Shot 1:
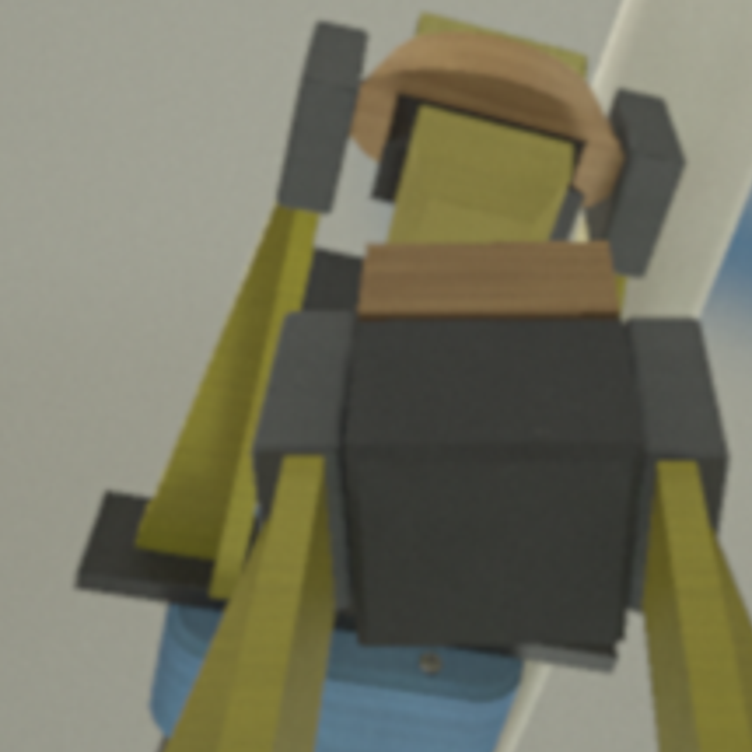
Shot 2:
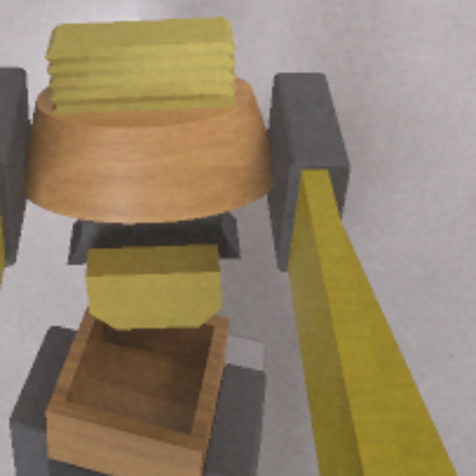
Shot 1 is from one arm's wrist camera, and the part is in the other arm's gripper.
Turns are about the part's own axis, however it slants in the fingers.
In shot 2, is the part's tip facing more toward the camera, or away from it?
away
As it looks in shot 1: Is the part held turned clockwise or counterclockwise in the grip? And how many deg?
0 deg
